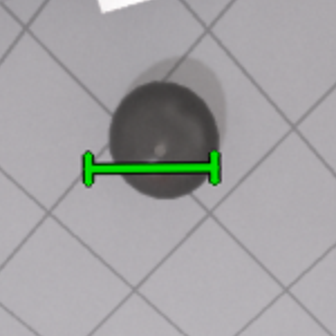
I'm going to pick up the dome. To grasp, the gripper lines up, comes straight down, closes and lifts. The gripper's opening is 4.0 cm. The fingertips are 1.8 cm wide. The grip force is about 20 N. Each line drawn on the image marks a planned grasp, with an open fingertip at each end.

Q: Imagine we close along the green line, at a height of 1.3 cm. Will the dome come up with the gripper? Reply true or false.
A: false
